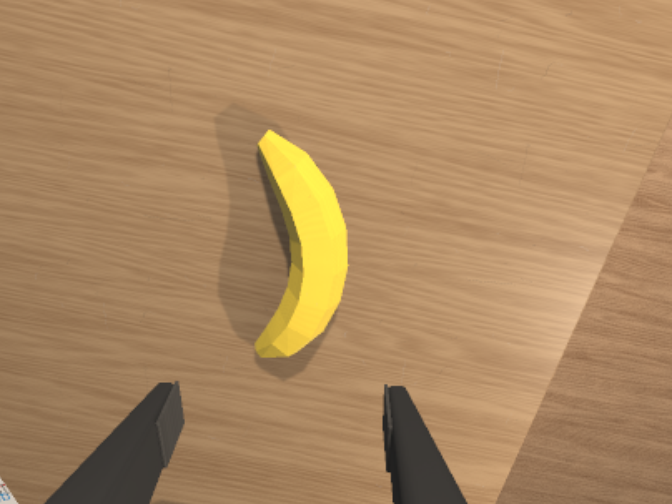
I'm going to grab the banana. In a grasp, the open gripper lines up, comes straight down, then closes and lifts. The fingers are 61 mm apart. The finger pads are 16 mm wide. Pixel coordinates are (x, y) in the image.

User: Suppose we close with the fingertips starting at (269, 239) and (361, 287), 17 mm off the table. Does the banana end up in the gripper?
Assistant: No
